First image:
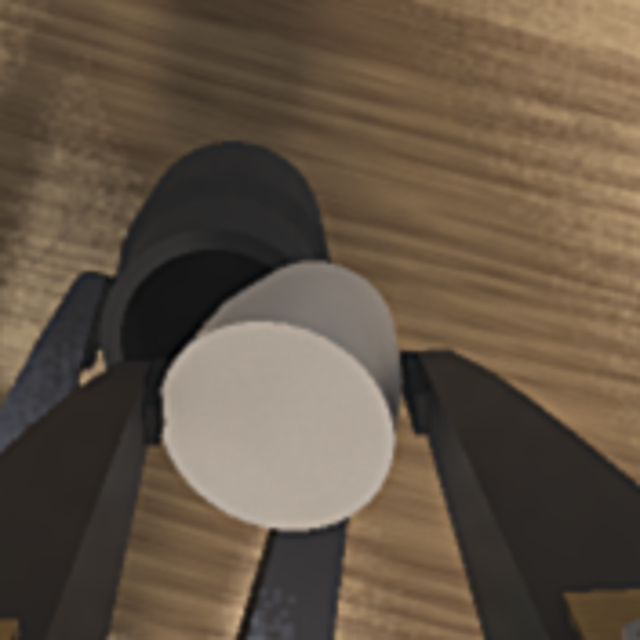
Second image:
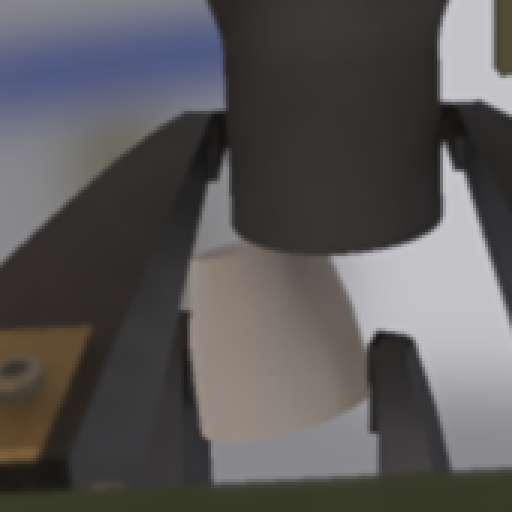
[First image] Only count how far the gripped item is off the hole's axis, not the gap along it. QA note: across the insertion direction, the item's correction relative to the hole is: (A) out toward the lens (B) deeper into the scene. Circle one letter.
B
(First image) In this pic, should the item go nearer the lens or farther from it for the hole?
Farther
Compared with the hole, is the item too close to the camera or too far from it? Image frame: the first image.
Too close
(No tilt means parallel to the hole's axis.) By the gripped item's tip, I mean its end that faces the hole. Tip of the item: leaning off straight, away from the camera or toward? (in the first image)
Toward
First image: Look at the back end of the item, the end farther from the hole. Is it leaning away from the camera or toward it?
Away
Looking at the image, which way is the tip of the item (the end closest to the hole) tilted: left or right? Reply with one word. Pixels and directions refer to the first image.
right
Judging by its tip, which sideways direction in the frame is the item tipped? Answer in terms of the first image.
Right
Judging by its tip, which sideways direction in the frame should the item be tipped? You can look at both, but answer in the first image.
Left
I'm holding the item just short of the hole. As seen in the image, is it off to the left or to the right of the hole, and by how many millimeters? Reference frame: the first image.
To the right, 17.4 mm
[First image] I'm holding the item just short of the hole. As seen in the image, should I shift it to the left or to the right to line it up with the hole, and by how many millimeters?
To the left, 17.4 mm
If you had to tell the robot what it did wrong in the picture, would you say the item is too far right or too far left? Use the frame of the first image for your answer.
I'd say it's too far right.
